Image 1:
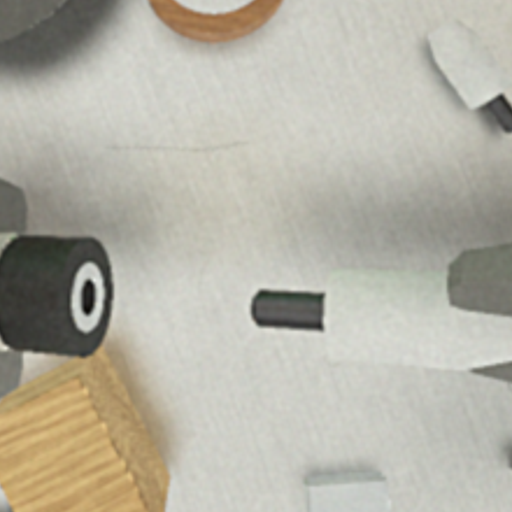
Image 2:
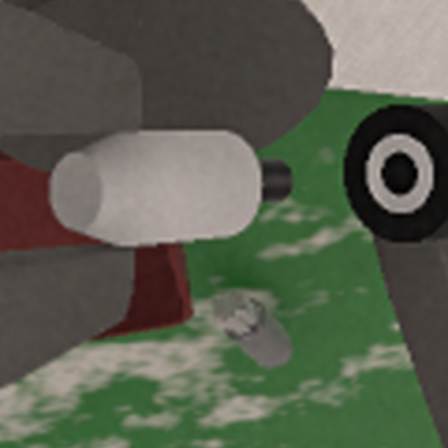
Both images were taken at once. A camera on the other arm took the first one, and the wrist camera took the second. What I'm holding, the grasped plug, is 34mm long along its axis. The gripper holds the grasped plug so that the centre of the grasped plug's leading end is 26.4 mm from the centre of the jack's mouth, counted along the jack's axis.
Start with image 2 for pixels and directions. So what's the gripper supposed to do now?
It's lined up and straight, so push it straight in.
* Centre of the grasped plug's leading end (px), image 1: (254, 307)
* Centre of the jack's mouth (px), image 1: (88, 297)
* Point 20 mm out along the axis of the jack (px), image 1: (211, 305)
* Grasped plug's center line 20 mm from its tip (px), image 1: (403, 317)
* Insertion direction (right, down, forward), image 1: [-0.88, -0.01, 0.47]
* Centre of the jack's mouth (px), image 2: (399, 173)
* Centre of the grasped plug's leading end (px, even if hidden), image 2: (279, 180)
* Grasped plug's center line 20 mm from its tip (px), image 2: (168, 186)
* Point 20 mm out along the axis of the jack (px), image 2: (310, 178)
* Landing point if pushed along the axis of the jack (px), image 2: (399, 173)
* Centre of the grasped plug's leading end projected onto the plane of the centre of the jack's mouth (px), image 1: (88, 297)
